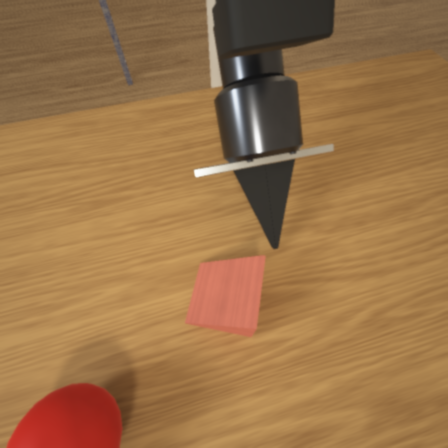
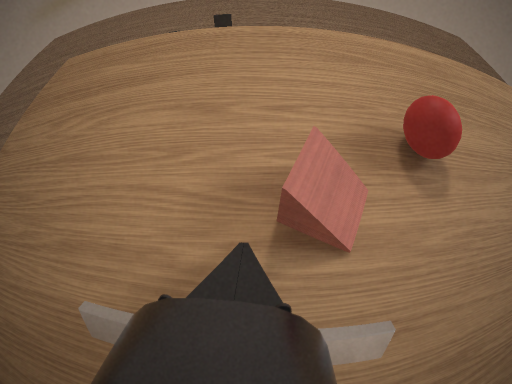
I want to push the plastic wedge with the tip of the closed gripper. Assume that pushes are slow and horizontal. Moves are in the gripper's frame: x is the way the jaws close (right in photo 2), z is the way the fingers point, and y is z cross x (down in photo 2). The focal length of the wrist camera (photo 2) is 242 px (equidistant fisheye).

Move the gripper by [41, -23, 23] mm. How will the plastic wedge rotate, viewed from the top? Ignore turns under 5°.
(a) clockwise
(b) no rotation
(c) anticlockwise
a
